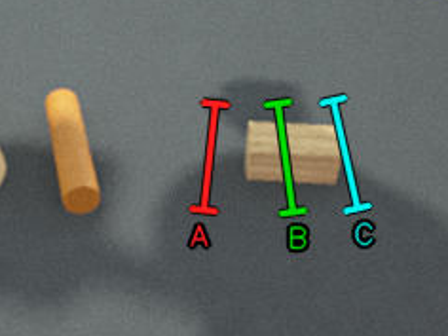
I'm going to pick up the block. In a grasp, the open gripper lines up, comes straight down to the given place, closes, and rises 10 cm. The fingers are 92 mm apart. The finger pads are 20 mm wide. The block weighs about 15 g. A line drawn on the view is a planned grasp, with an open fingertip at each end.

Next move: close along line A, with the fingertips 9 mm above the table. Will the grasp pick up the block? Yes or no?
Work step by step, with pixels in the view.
Open fingertips: [203, 210] and [215, 103]
Way in: clear.
Between the pads: nothing. They close 10 mm to the side of it.
Answer: No
